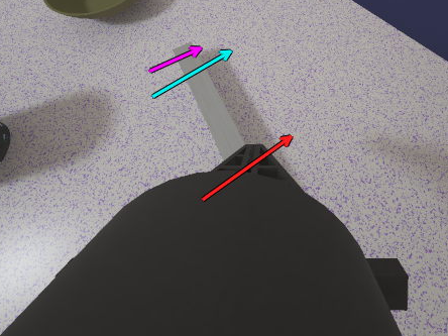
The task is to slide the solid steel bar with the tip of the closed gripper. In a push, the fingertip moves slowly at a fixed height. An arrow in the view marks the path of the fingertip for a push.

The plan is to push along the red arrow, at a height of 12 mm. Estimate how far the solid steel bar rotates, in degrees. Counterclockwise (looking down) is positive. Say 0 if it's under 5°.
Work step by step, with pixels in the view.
The push goes from [203, 199] to [290, 137].
In the view, it goes mostly right.
The center of mass is at [218, 117].
The push's line passes below the center of mass.
Pushing right, below the center of mass, turns it counterclockwise.
Answer: 34
